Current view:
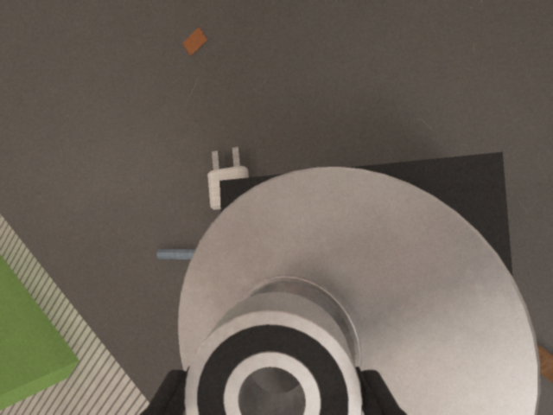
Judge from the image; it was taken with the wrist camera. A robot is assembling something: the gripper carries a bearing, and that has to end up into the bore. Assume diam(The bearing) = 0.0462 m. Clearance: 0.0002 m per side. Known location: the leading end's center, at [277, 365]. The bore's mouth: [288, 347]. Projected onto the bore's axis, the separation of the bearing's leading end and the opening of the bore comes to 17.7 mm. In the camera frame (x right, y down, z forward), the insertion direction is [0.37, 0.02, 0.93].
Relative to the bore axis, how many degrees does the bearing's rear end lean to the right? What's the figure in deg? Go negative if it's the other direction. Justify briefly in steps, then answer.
Leading end at [277, 365]
10 mm back along its center line: [274, 381]
If it were straight, that would be at [264, 380]
The difference has a component of 9.8 px to the right
At about 3.27 px/mm, that's 9.8 / 3.27 = 3.0 mm
Its rear end leans asin(3.0 / 10) = 17° that way, so its leading end points to the left
Final answer: 17

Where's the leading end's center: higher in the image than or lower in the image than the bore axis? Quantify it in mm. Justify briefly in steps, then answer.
Leading end at [277, 365], bore at [288, 347]
Gap along the axis ≈ 17.7 mm
Pushed straight in, it lands at [295, 345]
Its miss has a component of 3.0 px toward the top of the picture
Scale that way ≈ 2.78 px/mm
Offset = 3.0 / 2.78 = 1.1 mm
Final answer: Higher, 1.1 mm

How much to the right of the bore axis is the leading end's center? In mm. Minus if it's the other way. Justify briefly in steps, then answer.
Leading end at [277, 365], bore at [288, 347]
Gap along the axis ≈ 17.7 mm
Pushed straight in, it lands at [295, 345]
Its miss has a component of 6.4 px to the right
Scale that way ≈ 2.63 px/mm
Offset = 6.4 / 2.63 = 2.4 mm
Final answer: 2.4
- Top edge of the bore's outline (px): [288, 283]
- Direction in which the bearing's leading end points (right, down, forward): [0.07, 0.01, 1.00]
